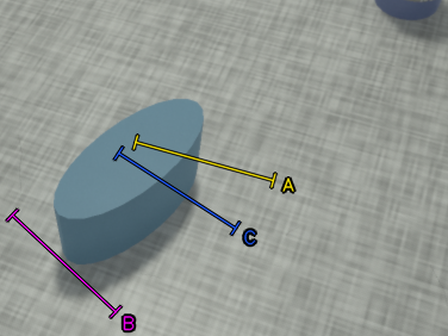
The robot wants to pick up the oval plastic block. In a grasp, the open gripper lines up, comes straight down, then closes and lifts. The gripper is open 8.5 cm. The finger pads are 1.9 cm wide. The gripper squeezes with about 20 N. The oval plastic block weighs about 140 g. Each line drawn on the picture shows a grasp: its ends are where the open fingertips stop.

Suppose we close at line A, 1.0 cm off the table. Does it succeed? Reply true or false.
false
